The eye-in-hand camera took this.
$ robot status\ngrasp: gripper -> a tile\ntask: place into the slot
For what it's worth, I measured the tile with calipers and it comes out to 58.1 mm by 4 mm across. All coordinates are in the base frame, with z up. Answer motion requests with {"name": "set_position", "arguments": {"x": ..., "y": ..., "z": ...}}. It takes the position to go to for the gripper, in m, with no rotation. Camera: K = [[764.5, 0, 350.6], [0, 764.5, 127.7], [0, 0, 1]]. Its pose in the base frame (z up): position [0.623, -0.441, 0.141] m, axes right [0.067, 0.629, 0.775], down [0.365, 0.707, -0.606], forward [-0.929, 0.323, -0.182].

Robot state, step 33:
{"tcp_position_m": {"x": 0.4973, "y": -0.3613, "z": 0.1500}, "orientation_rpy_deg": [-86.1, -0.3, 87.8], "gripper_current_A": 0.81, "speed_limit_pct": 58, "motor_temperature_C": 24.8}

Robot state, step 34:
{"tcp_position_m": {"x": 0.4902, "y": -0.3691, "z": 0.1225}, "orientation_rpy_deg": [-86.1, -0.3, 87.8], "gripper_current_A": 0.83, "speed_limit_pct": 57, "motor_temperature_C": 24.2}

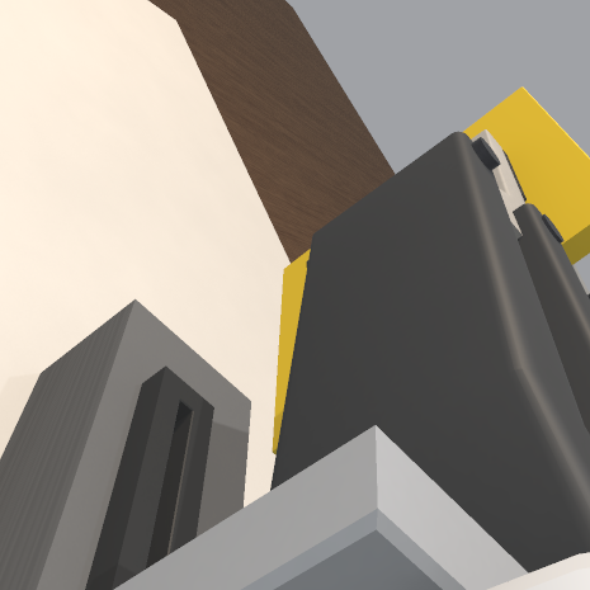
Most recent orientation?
[-86.1, -0.3, 87.8]
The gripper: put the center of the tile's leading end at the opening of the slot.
{"name": "set_position", "arguments": {"x": 0.4903, "y": -0.3562, "z": 0.0788}}
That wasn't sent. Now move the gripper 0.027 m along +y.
{"name": "set_position", "arguments": {"x": 0.4902, "y": -0.3421, "z": 0.1225}}
